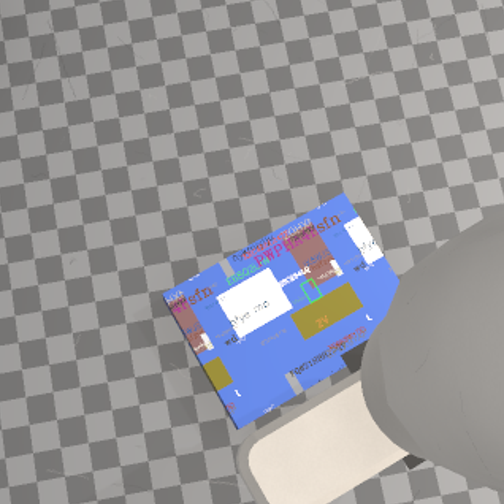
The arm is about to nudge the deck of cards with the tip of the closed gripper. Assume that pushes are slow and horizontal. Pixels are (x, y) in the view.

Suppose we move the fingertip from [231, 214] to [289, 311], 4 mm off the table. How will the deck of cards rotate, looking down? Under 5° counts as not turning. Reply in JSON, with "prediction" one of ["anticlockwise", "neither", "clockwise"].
{"prediction": "neither"}
